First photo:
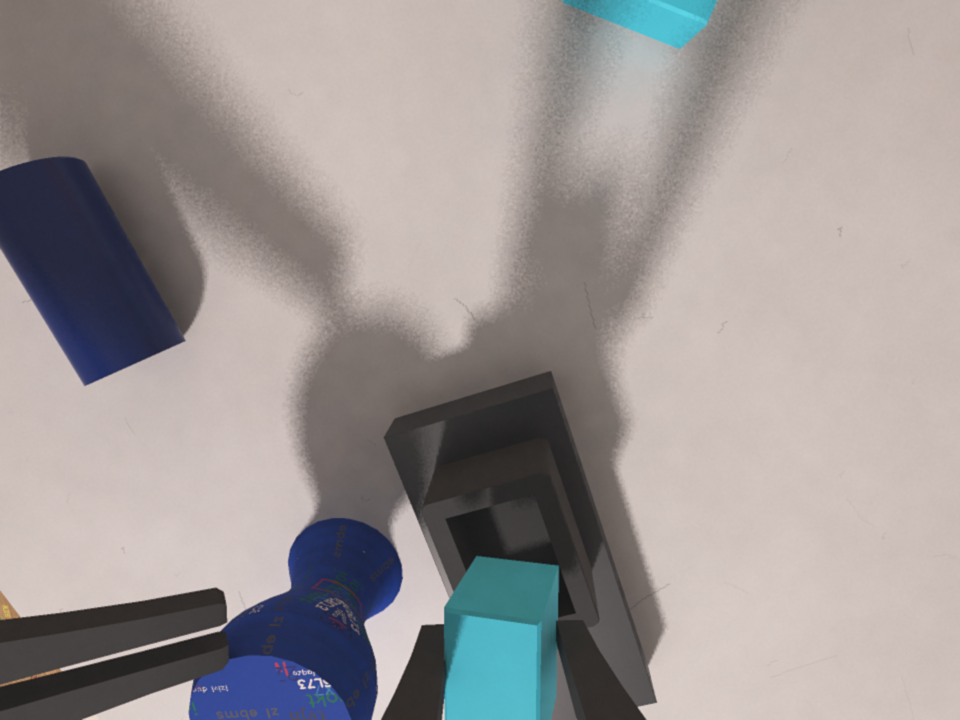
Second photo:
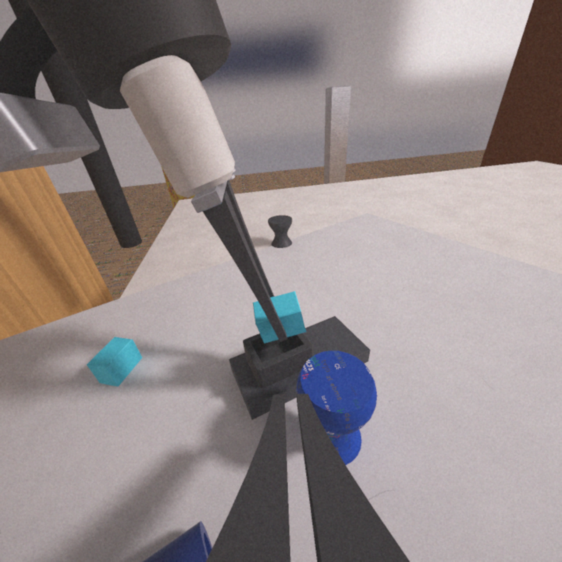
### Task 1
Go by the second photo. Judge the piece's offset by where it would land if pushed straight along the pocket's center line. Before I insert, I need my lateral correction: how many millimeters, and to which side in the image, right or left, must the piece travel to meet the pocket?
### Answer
6.3 mm, left
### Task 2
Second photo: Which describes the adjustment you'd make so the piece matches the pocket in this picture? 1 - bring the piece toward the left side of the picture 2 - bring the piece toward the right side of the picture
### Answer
1
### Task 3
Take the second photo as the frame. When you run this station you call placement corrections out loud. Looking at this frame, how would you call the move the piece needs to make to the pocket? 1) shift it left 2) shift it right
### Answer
1
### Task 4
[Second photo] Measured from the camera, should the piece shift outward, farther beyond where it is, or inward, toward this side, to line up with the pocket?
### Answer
Inward
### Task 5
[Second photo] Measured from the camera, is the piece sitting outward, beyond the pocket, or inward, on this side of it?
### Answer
Outward
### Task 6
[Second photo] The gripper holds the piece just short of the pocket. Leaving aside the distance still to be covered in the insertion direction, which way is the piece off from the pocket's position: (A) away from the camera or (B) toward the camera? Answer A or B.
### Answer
A
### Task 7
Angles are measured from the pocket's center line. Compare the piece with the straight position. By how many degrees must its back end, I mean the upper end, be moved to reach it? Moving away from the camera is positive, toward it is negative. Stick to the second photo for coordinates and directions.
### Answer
+11°
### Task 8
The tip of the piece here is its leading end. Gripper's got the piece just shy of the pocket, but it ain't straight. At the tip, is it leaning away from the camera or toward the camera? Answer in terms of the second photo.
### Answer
Away
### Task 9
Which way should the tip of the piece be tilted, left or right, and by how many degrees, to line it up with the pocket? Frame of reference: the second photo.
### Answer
Left, 9 degrees
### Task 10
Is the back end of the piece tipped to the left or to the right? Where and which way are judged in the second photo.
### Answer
left
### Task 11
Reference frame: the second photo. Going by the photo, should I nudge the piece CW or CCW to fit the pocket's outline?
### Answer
Nudge it 18° CCW.
